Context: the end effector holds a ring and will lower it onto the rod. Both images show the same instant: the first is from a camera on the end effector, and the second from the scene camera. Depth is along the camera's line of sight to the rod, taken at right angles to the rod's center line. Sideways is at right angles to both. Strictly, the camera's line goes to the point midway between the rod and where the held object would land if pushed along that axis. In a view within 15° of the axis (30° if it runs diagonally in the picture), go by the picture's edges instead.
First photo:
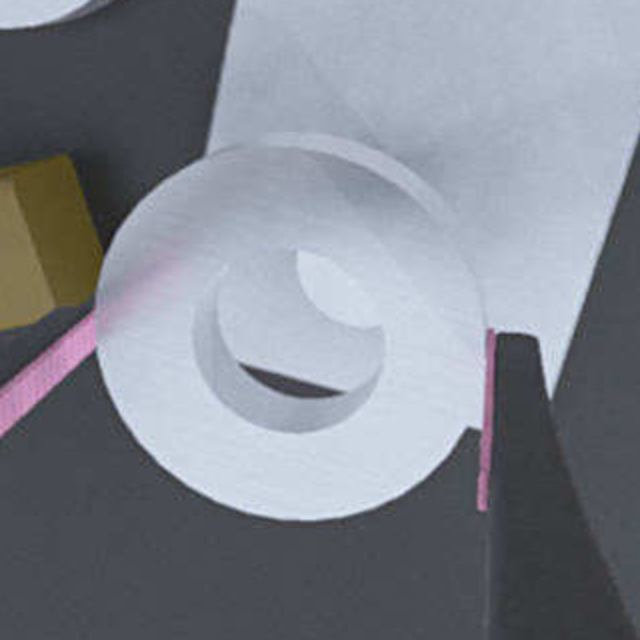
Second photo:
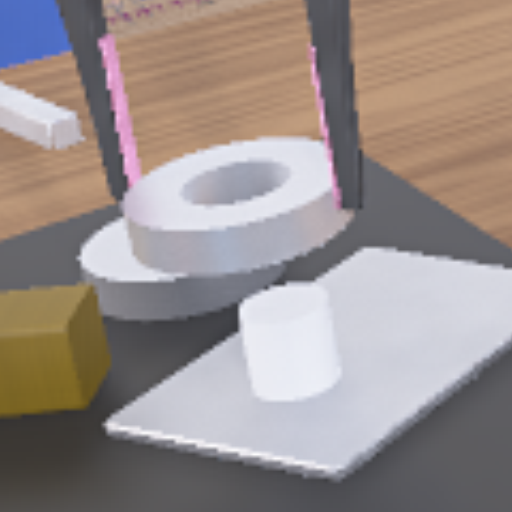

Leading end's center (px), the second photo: (245, 227)
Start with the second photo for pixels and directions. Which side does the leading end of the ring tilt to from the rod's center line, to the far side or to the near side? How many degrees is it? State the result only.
0 deg
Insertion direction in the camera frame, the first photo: [0.05, -0.33, 0.94]
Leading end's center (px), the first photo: (306, 315)
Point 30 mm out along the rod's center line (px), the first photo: (332, 323)
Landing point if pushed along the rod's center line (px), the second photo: (260, 306)
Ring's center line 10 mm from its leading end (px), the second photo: (237, 190)
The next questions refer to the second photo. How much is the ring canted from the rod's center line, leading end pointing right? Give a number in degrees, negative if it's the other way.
1
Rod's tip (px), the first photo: (362, 264)
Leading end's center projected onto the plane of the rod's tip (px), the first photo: (331, 273)
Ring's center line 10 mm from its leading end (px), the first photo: (291, 338)
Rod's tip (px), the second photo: (282, 303)
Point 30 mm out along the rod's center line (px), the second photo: (262, 195)
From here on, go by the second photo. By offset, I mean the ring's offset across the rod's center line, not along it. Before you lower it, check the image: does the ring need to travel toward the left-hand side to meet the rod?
No
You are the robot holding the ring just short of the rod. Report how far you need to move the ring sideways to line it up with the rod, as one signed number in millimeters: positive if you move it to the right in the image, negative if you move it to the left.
+5 mm
